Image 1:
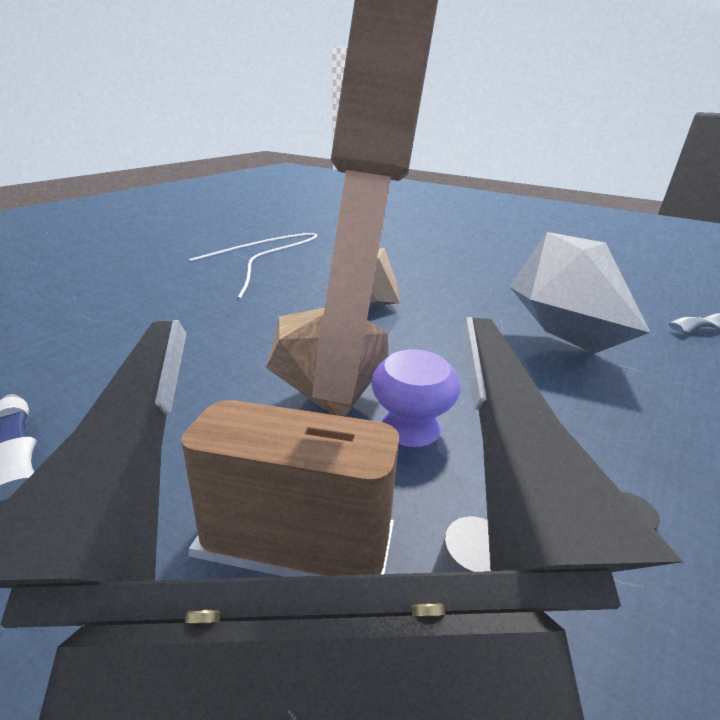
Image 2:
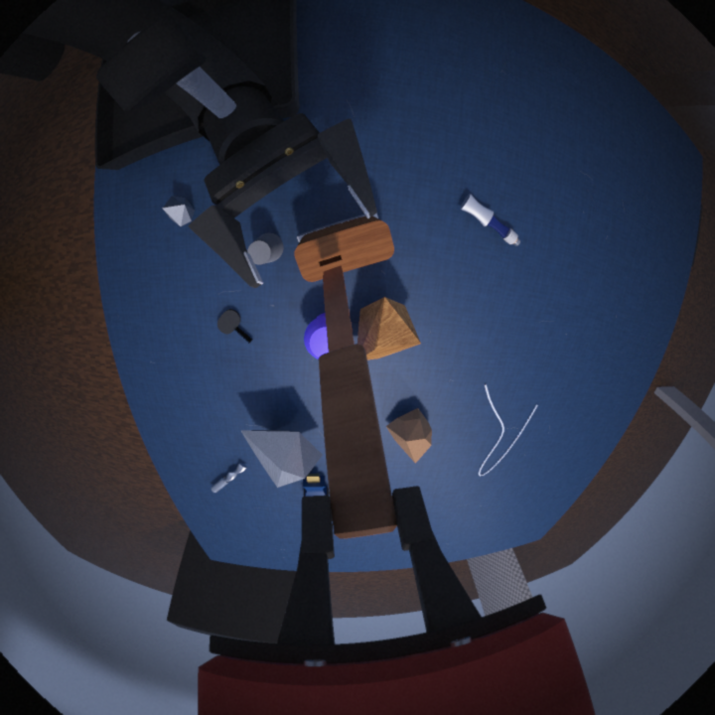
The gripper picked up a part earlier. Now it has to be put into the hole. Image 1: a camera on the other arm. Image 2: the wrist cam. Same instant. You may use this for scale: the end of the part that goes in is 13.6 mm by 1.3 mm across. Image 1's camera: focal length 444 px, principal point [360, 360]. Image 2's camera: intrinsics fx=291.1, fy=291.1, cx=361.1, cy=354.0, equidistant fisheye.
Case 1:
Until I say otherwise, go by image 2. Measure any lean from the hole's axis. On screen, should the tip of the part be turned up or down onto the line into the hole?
down
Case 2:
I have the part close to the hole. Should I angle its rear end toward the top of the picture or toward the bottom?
Top
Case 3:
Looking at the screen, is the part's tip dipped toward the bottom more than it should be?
No
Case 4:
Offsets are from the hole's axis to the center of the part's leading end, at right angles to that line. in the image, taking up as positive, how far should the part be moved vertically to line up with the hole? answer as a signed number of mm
+3.0 mm
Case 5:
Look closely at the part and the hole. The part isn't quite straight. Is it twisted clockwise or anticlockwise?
anticlockwise
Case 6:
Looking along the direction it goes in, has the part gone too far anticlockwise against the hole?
Yes
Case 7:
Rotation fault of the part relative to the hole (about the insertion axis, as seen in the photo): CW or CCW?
CCW
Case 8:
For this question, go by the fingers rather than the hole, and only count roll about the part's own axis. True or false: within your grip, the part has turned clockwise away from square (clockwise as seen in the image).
False
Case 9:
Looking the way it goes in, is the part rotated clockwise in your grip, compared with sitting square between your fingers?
No
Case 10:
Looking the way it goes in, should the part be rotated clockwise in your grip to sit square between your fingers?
Yes
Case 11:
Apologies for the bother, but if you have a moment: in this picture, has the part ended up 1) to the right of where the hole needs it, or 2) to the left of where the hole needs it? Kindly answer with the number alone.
1
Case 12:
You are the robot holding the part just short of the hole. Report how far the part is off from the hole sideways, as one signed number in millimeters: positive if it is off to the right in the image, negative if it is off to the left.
+1.1 mm
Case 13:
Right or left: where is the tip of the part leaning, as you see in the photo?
left
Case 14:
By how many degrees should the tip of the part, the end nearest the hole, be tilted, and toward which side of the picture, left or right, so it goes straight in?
2° to the right
